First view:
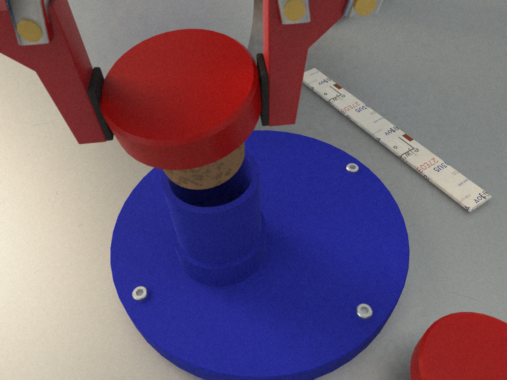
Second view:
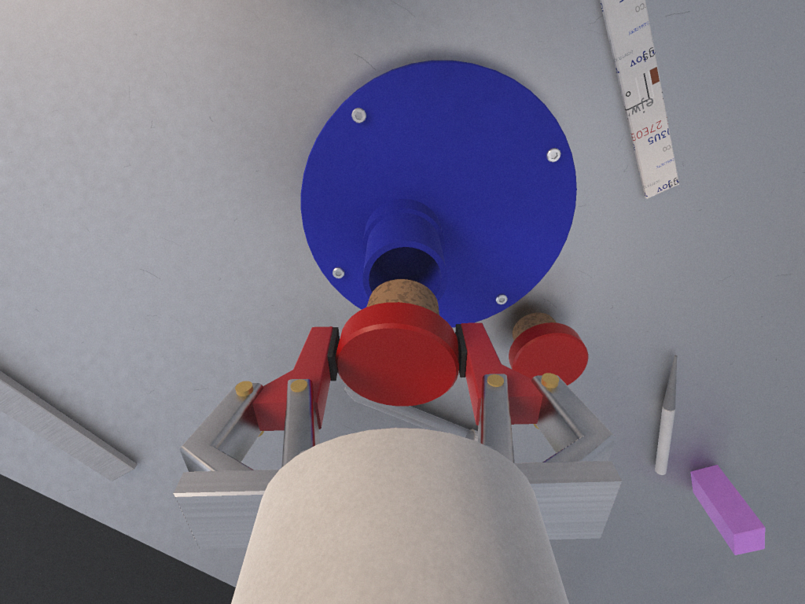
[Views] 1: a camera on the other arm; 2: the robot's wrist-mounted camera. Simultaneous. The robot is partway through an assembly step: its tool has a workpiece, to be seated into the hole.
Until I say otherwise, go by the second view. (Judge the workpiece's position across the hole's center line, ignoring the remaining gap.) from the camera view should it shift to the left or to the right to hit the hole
to the right
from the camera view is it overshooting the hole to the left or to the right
to the left
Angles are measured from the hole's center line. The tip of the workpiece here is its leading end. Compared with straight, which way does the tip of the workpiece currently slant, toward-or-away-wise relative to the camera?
Toward the camera
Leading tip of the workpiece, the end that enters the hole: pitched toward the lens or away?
Toward the lens
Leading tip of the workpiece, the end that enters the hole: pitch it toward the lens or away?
Away
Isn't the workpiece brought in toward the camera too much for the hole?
No
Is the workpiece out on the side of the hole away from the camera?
Yes
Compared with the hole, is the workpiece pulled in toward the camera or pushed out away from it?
Pushed out
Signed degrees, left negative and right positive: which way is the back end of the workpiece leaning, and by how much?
-5°
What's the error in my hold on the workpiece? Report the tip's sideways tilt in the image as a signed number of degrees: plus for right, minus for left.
5°
